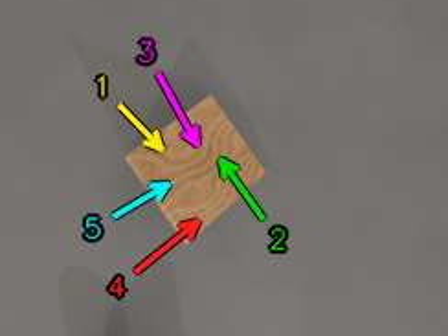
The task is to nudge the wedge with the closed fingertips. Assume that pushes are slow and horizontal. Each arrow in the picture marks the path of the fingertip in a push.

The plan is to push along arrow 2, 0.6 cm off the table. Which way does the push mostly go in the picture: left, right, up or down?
up

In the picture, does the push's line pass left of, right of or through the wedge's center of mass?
Right of it

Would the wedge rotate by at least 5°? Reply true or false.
true
